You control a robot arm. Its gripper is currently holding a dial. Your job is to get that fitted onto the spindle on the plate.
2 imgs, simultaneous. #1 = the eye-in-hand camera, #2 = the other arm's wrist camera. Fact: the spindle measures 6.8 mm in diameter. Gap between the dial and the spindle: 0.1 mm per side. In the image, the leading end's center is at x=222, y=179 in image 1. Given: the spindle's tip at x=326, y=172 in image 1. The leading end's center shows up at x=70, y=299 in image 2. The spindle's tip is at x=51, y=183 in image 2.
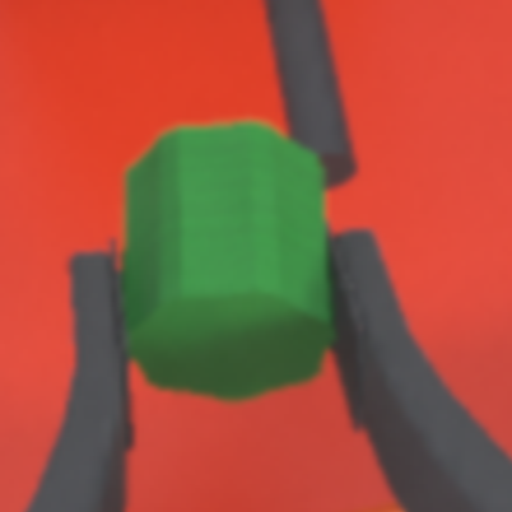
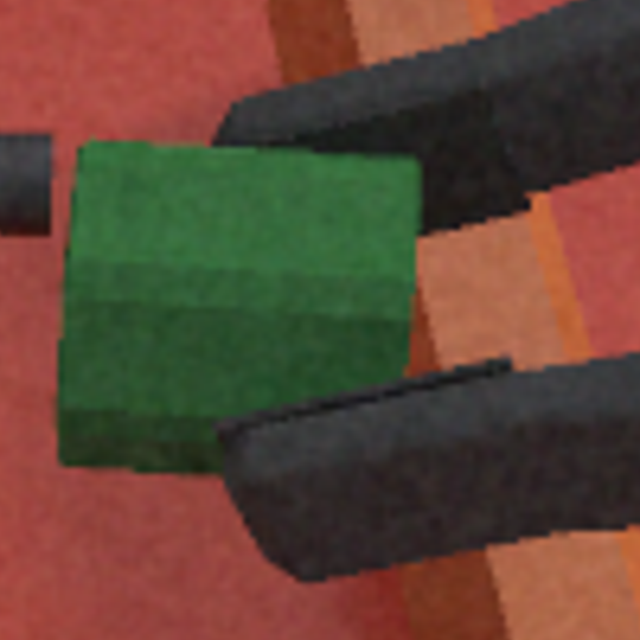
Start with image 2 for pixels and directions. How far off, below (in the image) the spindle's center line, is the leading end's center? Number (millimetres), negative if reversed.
7.4
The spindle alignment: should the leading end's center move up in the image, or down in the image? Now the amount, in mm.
Up, 7.4 mm
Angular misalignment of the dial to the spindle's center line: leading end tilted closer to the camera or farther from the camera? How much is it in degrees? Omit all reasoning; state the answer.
Farther, 5 deg
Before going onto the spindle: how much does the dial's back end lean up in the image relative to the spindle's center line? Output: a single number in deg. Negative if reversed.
-3
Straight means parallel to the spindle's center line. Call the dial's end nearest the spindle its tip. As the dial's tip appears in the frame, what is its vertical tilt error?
Tip tilted up
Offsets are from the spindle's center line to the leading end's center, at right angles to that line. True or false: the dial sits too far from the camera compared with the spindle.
False
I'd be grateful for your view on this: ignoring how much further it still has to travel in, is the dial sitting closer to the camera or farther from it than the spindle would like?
closer
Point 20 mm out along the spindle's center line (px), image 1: x=358, y=333
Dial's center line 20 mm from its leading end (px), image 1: x=228, y=341
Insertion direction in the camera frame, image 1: [-0.05, -0.81, 0.59]
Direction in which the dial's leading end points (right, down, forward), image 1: [0.04, -0.80, 0.60]
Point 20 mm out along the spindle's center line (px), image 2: x=359, y=185
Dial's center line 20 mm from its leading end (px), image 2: x=390, y=321
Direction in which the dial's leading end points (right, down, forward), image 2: [-0.99, -0.08, 0.13]
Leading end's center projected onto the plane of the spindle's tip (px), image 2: x=52, y=299
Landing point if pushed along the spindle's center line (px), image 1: x=221, y=171
